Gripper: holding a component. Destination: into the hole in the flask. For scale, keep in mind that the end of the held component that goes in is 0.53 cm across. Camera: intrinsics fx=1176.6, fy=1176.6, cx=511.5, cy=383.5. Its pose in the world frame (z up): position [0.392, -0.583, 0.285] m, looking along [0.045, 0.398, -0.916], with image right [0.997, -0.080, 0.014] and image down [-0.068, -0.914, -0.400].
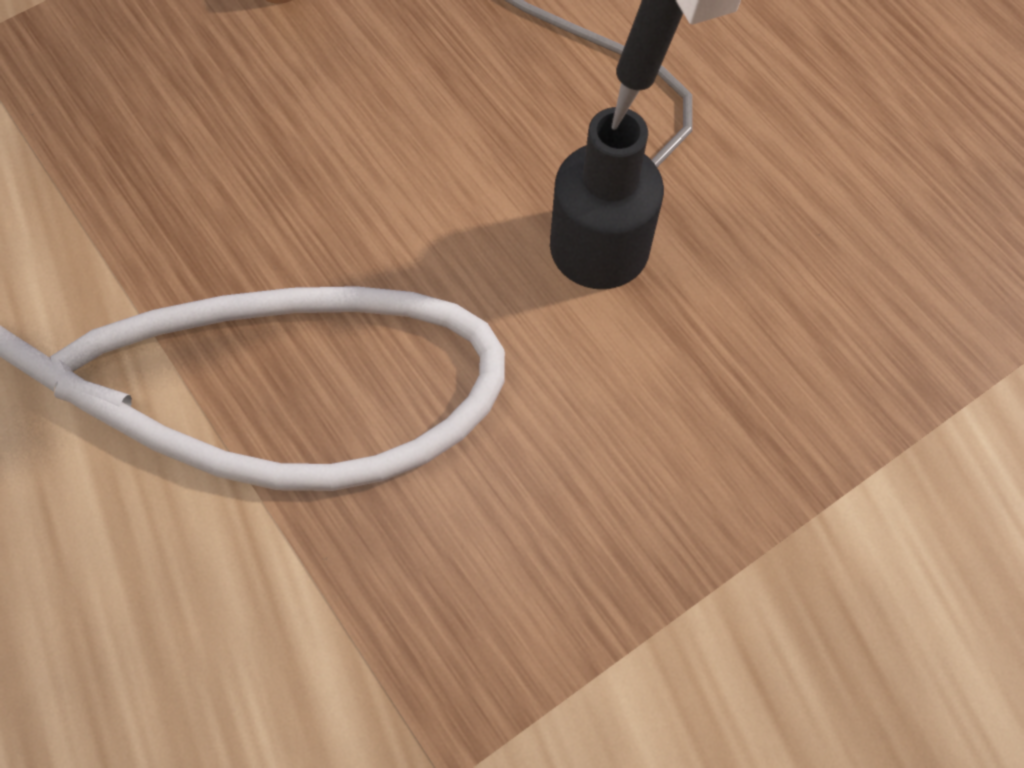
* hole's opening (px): (618, 130)
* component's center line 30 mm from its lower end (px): (648, 42)
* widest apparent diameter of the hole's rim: 44 px
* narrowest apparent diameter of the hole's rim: 36 px
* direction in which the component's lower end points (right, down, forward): [-0.16, 0.40, 0.90]
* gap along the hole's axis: 3.4 mm
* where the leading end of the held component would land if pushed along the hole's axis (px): (612, 136)
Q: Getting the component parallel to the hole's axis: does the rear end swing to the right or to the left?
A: left
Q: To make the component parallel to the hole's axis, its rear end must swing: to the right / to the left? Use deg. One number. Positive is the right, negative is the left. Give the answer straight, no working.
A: -8
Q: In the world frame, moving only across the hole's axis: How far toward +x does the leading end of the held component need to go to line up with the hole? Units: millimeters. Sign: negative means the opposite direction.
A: 1.5
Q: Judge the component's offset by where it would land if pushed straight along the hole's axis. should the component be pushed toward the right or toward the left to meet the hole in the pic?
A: toward the right
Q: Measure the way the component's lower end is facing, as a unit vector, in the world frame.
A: [-0.15, 0.00, -0.99]
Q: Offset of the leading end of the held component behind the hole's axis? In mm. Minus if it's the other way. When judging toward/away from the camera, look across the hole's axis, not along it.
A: -1.8
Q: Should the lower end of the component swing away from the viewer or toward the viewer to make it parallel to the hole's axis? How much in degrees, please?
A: away, 2 deg
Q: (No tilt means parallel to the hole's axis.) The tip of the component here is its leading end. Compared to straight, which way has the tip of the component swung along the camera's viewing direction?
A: Toward the camera
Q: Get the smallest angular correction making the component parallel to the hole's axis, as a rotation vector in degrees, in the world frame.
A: [0, -9, 0]
